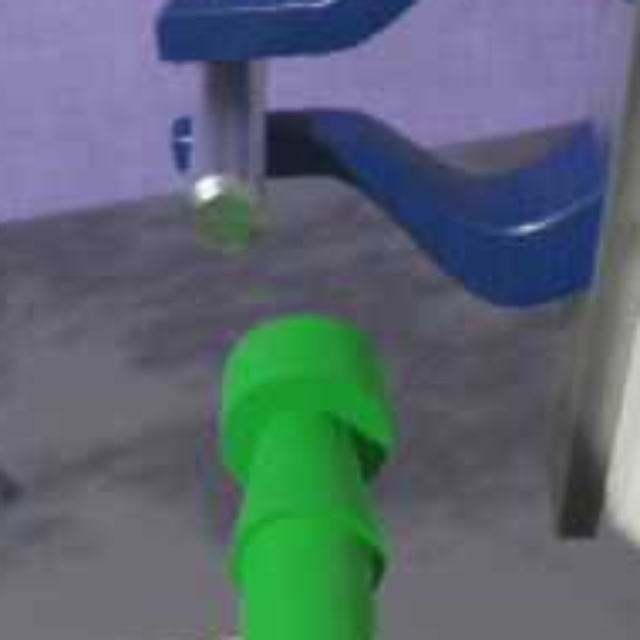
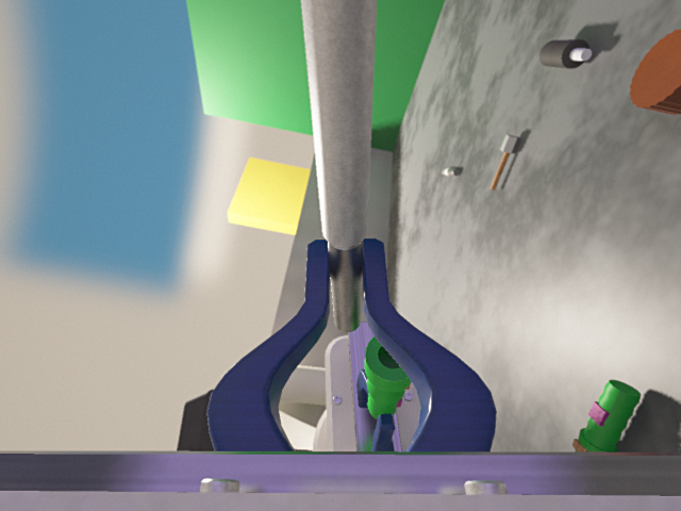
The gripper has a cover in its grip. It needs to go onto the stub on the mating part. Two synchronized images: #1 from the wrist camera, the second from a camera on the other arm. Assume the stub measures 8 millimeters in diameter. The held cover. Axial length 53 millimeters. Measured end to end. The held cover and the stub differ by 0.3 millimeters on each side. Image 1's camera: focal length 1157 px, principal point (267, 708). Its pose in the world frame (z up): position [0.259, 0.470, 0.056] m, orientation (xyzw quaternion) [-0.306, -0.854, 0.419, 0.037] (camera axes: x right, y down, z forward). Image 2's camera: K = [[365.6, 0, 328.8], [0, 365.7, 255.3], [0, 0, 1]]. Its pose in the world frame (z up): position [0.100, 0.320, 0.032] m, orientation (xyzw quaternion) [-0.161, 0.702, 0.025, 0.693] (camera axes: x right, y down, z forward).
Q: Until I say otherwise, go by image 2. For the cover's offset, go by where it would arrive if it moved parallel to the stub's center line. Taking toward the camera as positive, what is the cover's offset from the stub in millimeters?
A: 5.1 mm

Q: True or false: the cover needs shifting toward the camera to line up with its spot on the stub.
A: False

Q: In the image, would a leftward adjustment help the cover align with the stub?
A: Yes

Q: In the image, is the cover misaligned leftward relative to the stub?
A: No
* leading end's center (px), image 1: (303, 384)
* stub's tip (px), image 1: (223, 221)
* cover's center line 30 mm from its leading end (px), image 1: (307, 601)
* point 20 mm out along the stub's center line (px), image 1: (216, 345)
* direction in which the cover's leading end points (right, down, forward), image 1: [0.01, -0.80, 0.60]
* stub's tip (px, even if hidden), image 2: (347, 322)
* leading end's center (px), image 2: (392, 355)
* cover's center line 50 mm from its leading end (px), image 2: (382, 404)
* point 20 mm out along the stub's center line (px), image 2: (348, 350)
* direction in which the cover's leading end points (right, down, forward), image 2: [-0.05, -0.62, -0.78]
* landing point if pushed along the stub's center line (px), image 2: (394, 343)
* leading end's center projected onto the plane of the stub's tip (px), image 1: (302, 334)

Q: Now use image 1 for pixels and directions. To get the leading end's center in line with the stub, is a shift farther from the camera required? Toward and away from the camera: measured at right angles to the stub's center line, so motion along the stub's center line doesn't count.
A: no

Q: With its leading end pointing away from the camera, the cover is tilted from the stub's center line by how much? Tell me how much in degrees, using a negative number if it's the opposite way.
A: 0
